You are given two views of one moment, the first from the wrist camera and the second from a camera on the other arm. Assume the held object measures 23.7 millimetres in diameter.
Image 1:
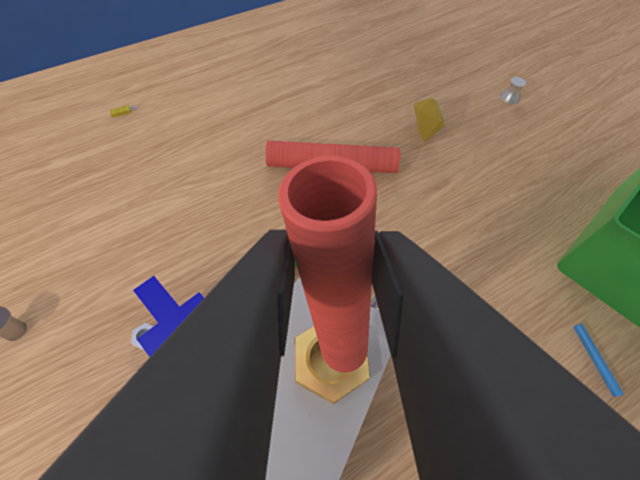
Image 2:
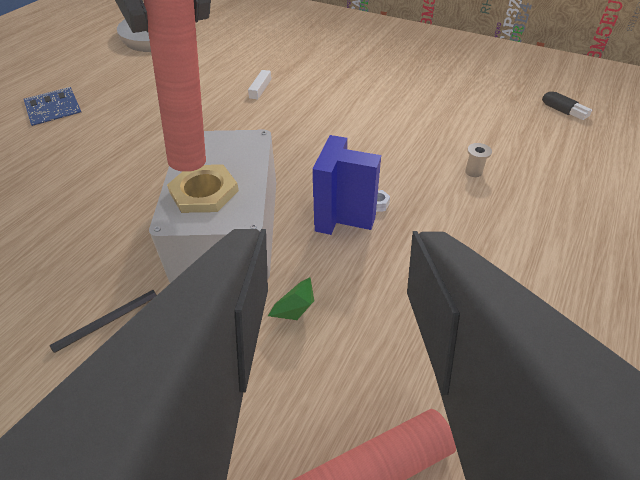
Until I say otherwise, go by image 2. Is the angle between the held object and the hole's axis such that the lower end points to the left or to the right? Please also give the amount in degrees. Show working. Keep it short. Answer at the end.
Lower end at (186, 160)
50 mm back along its center line: (178, 87)
If it were straight, that would be at (167, 87)
The difference has a component of 11.2 px to the right
At about 1.84 px/mm, that's 11.2 / 1.84 = 6.1 mm
Its top leans asin(6.1 / 50) = 7° that way, so its lower end points to the left
Final answer: Left, 7°
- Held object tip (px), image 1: (344, 348)
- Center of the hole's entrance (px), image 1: (331, 356)
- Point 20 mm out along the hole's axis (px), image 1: (333, 346)
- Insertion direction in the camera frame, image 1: [-0.03, 0.52, 0.85]
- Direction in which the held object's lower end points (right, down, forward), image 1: [0.09, 0.55, 0.83]
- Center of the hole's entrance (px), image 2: (202, 183)
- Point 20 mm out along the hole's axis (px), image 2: (195, 159)
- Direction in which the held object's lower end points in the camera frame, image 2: [-0.11, 0.70, 0.71]
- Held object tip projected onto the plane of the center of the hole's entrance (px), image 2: (193, 185)
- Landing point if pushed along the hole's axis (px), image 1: (341, 358)
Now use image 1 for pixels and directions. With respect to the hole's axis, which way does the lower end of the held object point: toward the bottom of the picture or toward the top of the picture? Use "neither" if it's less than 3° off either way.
neither
